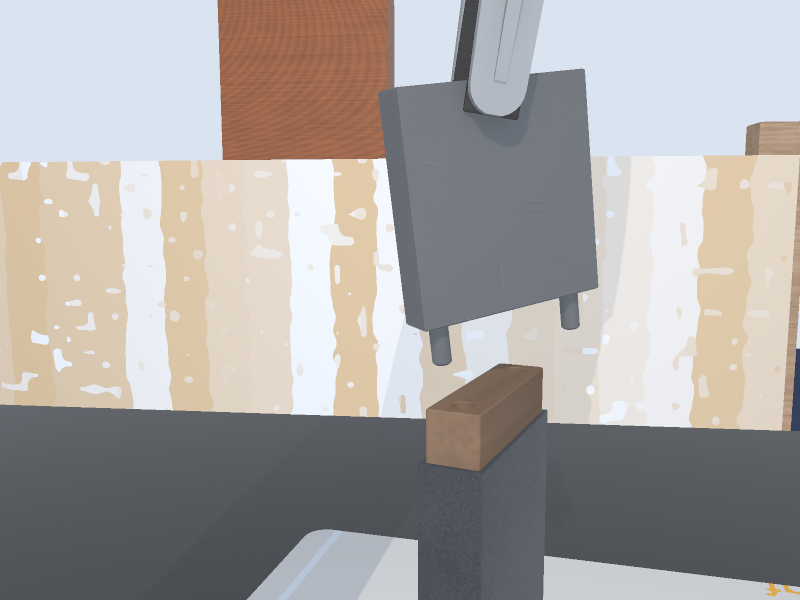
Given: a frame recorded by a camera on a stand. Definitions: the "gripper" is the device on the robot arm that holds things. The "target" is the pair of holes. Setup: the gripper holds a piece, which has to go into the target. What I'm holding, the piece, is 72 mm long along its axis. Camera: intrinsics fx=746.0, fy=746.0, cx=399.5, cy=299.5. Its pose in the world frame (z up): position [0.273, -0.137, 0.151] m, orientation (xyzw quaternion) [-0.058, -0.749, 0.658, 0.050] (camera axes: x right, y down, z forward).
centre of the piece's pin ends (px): [509, 344]
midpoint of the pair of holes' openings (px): [490, 385]
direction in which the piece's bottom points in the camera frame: [0.12, 0.97, 0.23]
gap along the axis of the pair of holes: 10 mm
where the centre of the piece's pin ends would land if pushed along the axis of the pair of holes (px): [508, 378]

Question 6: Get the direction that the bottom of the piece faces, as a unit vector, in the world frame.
[-0.13, -0.08, -0.99]

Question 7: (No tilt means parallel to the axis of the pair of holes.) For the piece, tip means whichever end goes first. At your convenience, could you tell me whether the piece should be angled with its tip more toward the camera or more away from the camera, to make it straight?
Toward

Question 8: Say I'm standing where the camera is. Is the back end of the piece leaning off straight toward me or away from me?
Toward

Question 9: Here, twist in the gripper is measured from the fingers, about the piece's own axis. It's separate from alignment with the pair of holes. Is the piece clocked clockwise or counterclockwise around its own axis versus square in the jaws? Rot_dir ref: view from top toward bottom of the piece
counterclockwise

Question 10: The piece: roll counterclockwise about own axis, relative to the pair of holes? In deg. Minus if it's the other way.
-38

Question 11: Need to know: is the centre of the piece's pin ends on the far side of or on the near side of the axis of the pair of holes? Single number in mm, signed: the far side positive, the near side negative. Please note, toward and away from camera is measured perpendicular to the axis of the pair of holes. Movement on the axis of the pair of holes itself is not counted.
9

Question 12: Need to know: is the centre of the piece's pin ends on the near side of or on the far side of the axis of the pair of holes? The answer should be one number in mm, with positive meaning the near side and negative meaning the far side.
-9

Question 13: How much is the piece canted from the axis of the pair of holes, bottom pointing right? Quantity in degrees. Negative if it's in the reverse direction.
6

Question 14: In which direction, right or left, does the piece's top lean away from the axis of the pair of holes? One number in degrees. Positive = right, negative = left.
-6

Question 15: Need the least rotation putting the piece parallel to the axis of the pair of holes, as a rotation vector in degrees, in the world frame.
[5, -8, 0]
